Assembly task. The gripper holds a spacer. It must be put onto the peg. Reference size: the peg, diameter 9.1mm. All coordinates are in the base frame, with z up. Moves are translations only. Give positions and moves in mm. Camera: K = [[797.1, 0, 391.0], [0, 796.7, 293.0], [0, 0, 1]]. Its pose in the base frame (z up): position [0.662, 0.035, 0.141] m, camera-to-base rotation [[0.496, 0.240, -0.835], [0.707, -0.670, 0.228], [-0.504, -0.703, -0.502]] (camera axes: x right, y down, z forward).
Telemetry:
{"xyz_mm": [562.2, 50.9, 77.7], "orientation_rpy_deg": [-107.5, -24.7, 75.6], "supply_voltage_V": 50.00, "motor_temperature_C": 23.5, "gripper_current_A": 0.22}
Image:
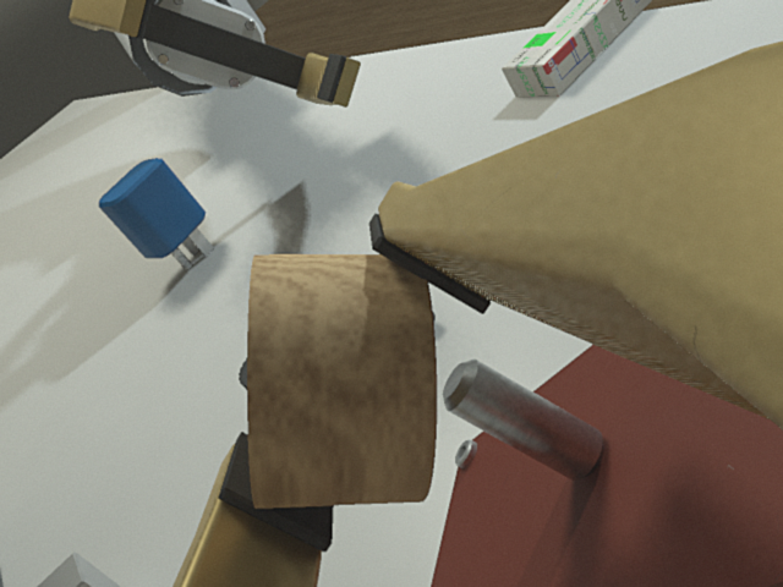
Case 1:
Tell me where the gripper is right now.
[562.2, 50.9, 77.7]
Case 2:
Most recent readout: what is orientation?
[-107.5, -24.7, 75.6]
